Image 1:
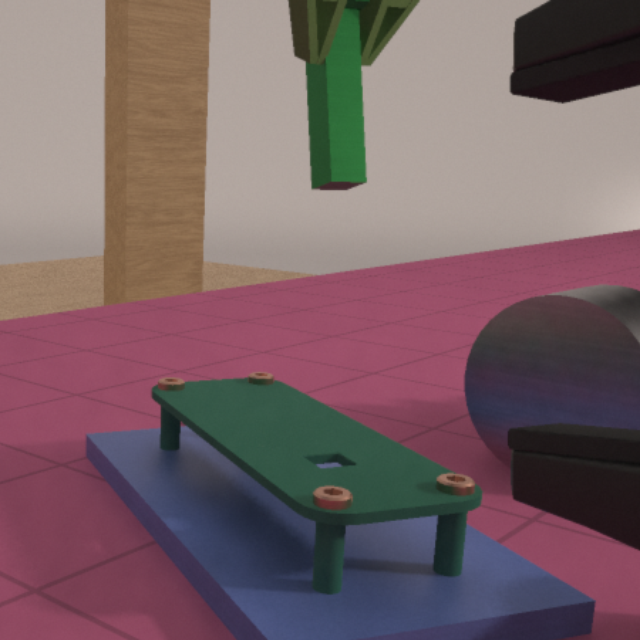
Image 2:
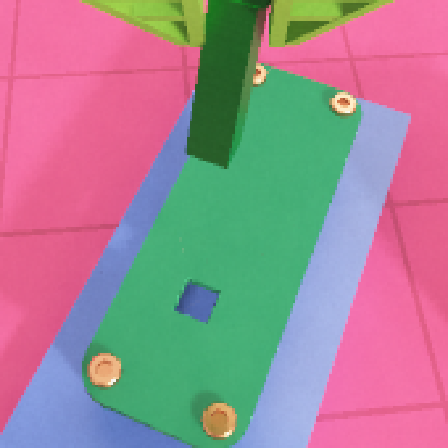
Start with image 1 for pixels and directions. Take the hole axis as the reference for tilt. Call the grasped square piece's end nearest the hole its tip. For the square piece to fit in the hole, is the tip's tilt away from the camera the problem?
No

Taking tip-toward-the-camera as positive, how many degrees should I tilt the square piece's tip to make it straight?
-12 degrees

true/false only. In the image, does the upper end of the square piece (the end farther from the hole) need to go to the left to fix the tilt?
false

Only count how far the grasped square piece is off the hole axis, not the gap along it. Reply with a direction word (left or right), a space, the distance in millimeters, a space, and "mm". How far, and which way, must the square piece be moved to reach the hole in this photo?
right 1.5 mm

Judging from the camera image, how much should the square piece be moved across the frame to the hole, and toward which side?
1.5 mm toward the right

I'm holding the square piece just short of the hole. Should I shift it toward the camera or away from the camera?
I should shift it toward the camera.

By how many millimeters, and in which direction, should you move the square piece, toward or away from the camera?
3.9 mm toward the camera
